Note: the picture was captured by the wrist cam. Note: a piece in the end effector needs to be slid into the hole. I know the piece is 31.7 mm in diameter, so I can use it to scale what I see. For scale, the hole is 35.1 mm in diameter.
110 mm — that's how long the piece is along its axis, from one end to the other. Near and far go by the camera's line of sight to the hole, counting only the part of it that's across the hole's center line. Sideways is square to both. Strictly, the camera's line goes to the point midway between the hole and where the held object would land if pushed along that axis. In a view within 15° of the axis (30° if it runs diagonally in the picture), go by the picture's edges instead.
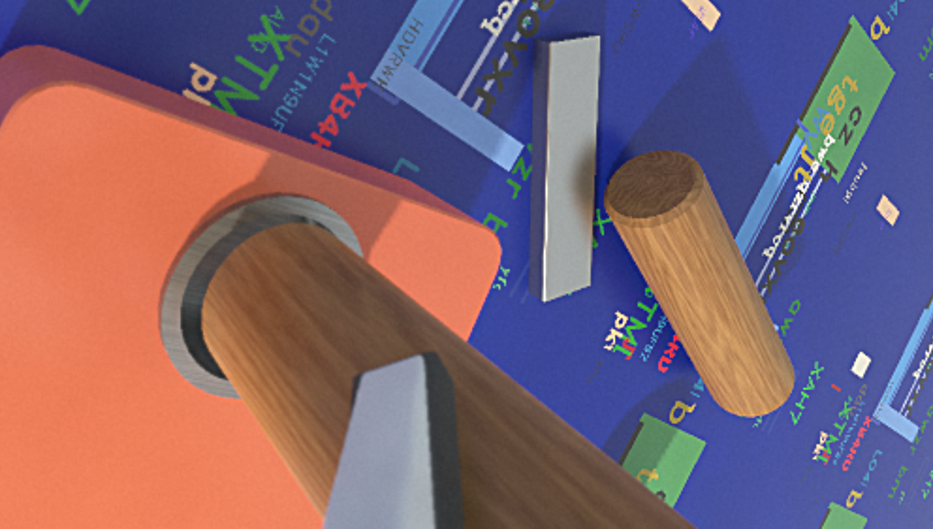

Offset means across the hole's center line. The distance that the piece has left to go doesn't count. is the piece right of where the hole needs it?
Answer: yes

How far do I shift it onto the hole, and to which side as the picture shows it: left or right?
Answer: 1.5 mm to the left

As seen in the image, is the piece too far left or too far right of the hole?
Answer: Too far right
